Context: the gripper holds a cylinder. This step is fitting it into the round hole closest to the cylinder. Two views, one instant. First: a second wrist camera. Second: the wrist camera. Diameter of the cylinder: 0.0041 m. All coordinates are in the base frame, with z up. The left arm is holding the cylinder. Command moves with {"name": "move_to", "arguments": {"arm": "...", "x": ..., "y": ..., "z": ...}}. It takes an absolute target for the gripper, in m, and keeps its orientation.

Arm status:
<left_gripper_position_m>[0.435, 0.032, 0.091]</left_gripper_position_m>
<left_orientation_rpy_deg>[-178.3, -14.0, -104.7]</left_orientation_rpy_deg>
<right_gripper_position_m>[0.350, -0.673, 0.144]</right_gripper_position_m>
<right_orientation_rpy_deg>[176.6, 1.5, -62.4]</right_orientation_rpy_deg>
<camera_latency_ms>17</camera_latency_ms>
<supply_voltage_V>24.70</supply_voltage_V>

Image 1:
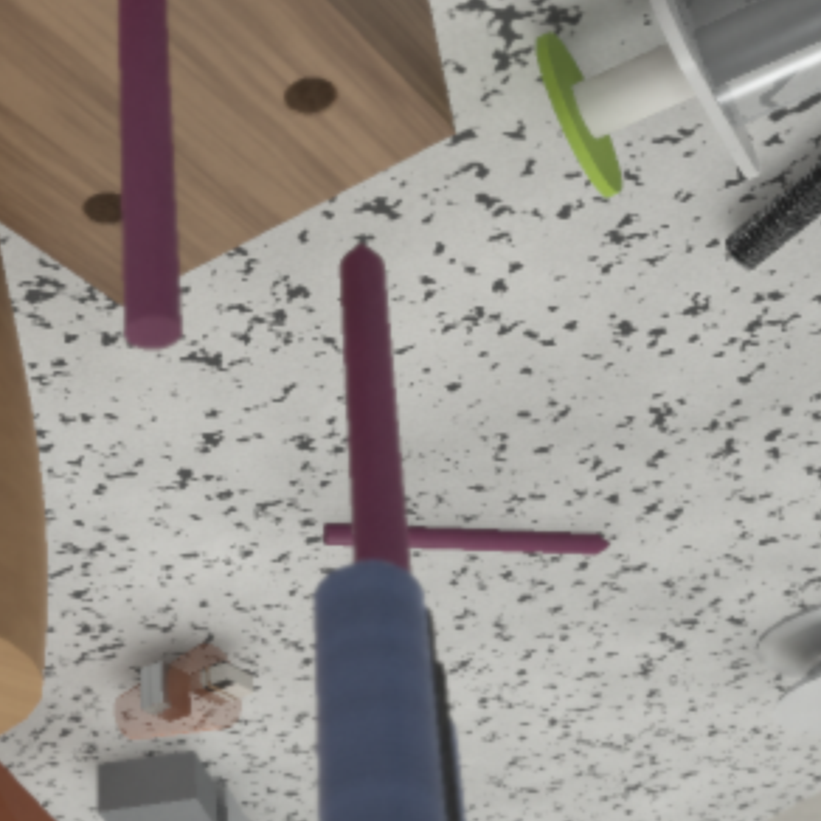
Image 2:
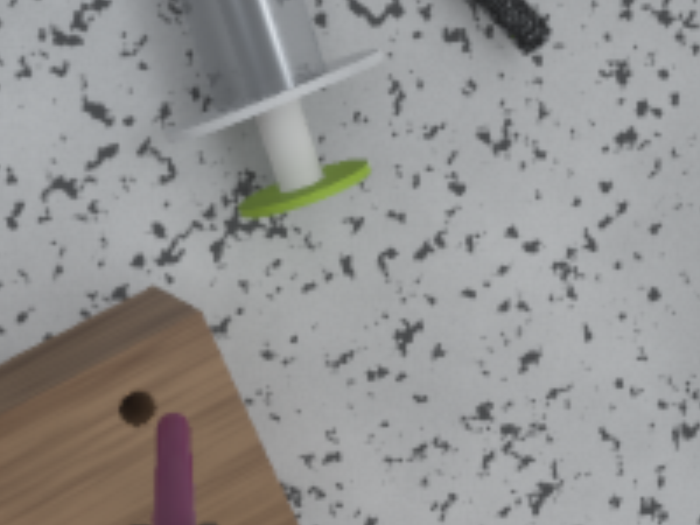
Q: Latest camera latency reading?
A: 17 ms
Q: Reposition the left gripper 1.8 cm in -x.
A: {"name": "move_to", "arguments": {"arm": "left", "x": 0.417, "y": 0.032, "z": 0.091}}
